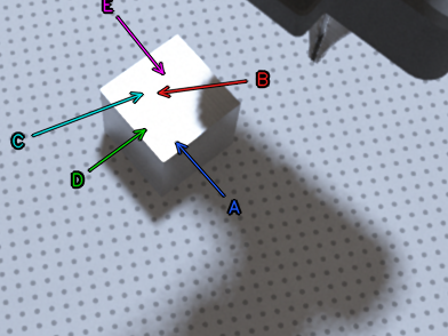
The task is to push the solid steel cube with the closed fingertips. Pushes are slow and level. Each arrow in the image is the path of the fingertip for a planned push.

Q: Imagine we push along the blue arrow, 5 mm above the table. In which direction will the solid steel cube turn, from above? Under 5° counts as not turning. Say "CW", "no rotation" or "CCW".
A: no rotation
